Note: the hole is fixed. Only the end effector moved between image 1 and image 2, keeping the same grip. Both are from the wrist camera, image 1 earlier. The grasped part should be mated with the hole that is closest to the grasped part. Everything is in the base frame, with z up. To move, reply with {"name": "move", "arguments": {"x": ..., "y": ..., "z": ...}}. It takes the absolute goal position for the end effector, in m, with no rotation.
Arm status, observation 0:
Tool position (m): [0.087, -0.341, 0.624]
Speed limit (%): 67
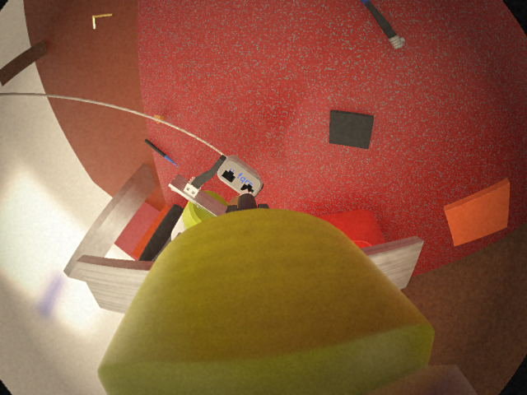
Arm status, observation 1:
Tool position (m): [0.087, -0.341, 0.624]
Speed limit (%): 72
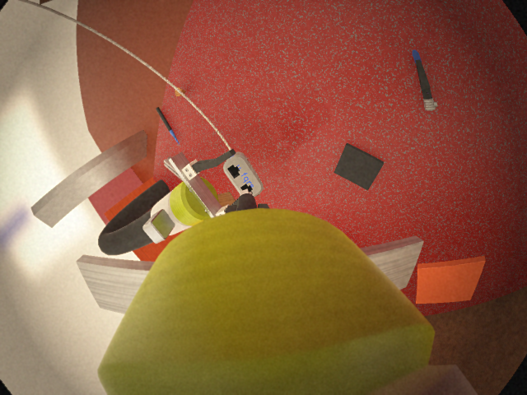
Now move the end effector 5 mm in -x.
{"name": "move", "arguments": {"x": 0.082, "y": -0.341, "z": 0.624}}
